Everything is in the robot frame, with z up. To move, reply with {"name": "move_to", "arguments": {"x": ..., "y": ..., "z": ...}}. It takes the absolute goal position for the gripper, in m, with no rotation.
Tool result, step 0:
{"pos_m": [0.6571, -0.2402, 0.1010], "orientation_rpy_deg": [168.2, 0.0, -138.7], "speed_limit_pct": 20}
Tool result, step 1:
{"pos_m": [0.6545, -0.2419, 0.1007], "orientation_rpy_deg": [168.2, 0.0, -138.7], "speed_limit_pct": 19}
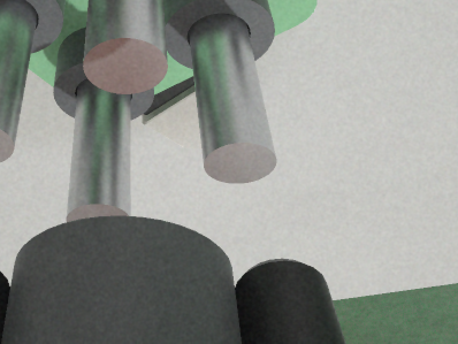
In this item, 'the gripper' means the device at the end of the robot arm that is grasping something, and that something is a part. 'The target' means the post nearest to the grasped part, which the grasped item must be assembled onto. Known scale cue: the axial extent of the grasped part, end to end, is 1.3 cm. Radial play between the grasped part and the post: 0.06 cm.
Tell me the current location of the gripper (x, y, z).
[0.6545, -0.2419, 0.1007]
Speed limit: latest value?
19%
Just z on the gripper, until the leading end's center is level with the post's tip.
{"name": "move_to", "arguments": {"x": 0.6545, "y": -0.2419, "z": 0.0676}}
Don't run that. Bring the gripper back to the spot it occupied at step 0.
{"name": "move_to", "arguments": {"x": 0.6571, "y": -0.2402, "z": 0.1010}}
